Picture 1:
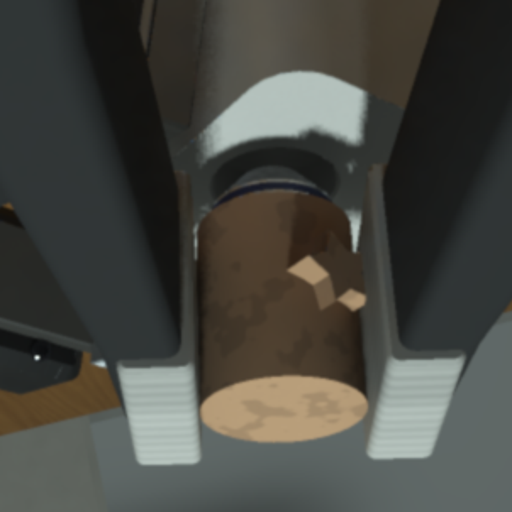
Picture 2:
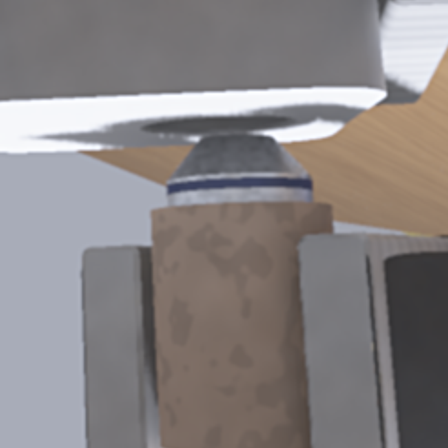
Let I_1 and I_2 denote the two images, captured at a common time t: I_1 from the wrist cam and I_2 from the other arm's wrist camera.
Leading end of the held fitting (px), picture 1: [270, 183]
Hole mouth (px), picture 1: [274, 185]
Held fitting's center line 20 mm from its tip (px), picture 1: [278, 319]
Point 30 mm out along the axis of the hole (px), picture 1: [286, 390]
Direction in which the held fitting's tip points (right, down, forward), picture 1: [-0.01, -0.87, 0.49]
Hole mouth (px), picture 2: [218, 125]
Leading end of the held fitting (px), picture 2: [236, 138]
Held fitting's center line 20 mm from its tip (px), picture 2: [247, 324]
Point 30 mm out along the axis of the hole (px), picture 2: [237, 411]
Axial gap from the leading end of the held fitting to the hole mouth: 1.3 mm
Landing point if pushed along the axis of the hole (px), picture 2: [235, 126]
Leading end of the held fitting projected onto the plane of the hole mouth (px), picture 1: [270, 175]

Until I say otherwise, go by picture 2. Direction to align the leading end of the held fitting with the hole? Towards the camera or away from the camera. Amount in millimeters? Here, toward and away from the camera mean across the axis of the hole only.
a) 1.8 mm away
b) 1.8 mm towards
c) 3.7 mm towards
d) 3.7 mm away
b

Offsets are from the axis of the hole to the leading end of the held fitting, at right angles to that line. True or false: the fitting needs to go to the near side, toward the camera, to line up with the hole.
True

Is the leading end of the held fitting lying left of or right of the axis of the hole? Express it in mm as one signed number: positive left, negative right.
-1.9

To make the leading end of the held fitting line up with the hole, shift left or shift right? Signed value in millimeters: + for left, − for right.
1.9
